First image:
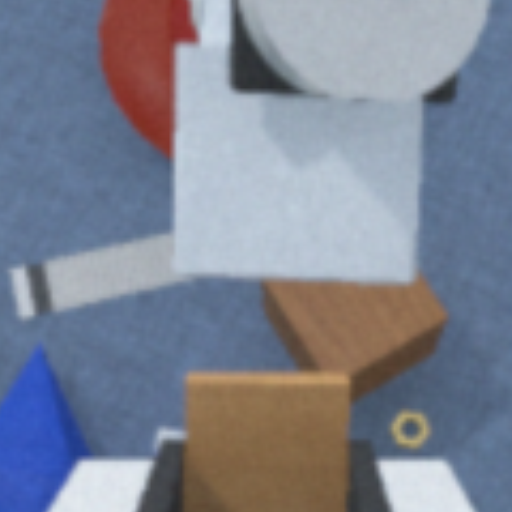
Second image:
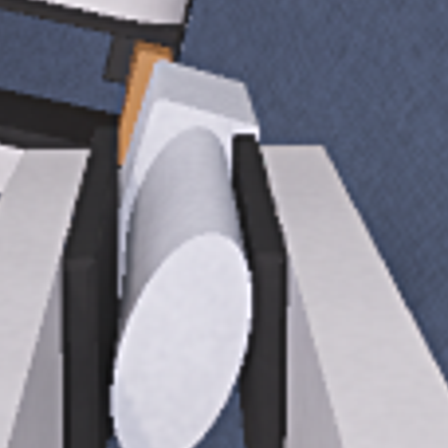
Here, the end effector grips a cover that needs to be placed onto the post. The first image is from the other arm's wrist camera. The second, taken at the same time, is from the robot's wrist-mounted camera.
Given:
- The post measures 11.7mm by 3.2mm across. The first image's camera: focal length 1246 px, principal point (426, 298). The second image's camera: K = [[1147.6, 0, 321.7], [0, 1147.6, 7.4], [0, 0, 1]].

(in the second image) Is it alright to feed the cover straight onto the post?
Not yet. Roll the cover 4° counterclockwise, as seen from its tail end. Move the cover 3.2 mm left and 2.9 mm up in the image. Then guide it straight on.

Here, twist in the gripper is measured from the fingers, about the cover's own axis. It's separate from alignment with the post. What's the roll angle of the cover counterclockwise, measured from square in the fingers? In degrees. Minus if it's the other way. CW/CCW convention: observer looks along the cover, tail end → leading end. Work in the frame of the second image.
-17
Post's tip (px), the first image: (268, 378)
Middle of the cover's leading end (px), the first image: (297, 273)
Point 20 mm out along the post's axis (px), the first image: (273, 101)
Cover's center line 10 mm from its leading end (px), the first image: (301, 139)
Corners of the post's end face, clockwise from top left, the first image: (188, 372), (347, 374), (349, 383), (185, 382)
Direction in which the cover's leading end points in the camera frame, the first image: [-0.05, 0.99, 0.14]
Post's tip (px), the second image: (141, 110)
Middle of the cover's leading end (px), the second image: (174, 157)
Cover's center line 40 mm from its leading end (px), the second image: (181, 343)
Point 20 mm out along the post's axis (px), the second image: (135, 166)
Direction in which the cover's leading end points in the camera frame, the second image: [-0.14, -0.15, 0.98]
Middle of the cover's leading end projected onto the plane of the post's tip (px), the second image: (174, 138)
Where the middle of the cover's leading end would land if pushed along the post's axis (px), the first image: (295, 367)
